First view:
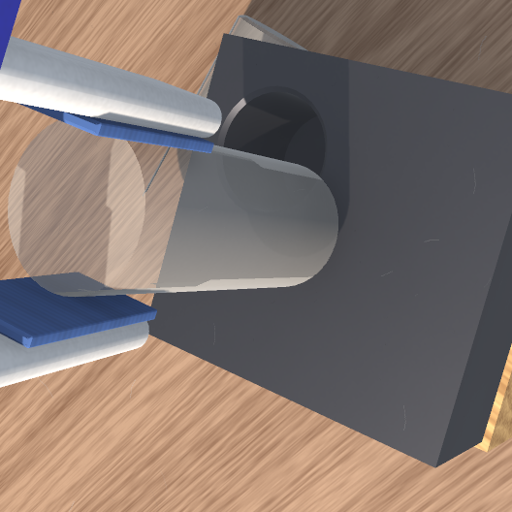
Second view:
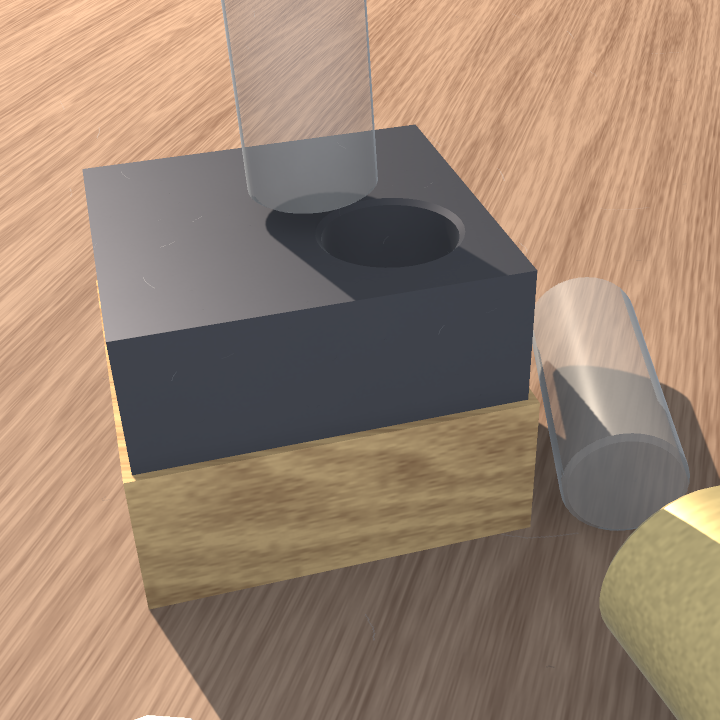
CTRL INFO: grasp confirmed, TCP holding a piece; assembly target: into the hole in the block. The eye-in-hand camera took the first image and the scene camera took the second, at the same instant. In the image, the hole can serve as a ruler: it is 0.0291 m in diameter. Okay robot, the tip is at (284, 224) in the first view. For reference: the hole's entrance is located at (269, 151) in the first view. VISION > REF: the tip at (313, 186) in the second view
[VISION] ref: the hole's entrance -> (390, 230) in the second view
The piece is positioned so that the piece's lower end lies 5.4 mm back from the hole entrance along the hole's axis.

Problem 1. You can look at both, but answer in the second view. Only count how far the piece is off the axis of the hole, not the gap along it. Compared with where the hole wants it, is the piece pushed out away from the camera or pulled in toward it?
Pushed out
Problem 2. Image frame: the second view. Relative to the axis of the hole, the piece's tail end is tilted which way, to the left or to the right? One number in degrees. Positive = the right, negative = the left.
-2.2
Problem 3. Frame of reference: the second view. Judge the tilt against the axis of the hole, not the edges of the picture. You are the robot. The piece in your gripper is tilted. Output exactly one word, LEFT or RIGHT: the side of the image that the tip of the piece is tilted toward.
RIGHT
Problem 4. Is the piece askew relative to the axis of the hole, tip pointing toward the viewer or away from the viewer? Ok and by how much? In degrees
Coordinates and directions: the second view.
Away, 0.5°
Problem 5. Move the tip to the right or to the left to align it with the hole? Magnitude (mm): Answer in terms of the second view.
Right, 15.9 mm
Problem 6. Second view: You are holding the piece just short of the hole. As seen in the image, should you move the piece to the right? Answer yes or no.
Yes
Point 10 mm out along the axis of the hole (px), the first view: (246, 145)
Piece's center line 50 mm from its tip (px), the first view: (143, 212)
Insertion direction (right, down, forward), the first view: [0.49, 0.07, 0.87]
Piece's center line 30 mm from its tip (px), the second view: (299, 49)
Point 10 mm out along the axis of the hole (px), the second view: (389, 186)
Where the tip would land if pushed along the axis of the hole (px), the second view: (314, 209)
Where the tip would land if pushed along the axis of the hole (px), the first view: (296, 226)
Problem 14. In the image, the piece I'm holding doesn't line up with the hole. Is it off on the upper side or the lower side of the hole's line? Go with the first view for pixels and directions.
lower
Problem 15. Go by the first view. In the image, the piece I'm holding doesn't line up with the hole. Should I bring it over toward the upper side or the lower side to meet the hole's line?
upper
